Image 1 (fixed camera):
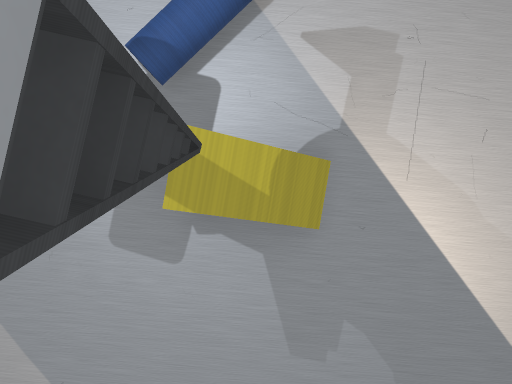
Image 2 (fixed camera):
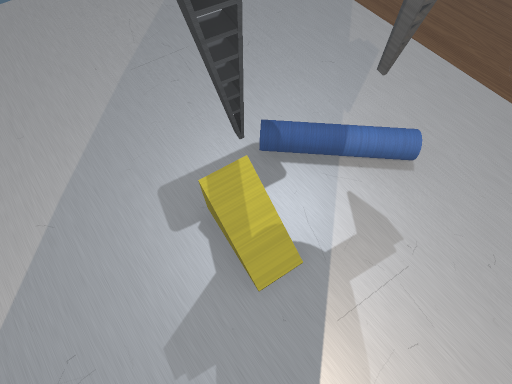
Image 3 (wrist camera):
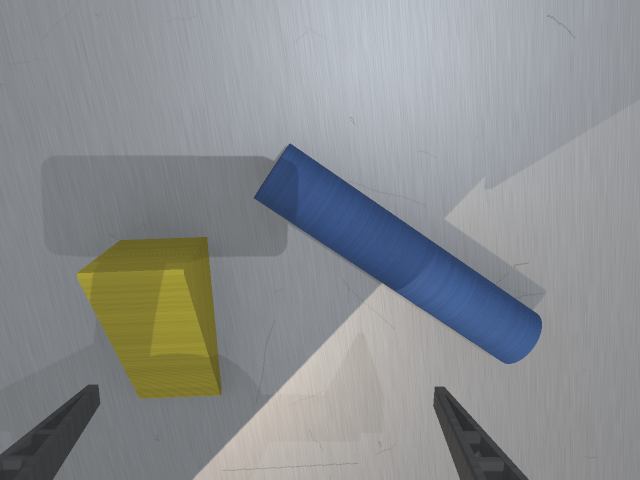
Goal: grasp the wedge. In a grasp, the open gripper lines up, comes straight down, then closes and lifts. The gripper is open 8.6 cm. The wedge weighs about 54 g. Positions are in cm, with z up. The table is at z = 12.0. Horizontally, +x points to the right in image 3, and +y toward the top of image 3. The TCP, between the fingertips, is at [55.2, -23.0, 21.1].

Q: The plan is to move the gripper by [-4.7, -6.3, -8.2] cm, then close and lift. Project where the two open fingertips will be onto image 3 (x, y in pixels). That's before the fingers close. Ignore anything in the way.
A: [80, 420] and [277, 421]

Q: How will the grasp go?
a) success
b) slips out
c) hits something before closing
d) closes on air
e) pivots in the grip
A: d

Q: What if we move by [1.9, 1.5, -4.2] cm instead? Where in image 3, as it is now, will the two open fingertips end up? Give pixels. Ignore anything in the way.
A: [204, 281] and [466, 283]

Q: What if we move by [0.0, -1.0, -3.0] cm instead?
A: [138, 369] and [410, 370]
